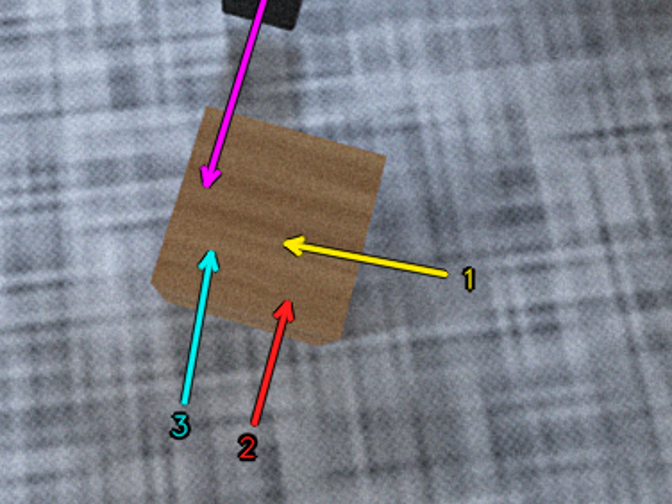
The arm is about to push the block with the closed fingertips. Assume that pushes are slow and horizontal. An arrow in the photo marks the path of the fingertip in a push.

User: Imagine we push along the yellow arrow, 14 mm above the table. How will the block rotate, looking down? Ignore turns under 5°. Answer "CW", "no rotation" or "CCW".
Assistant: no rotation
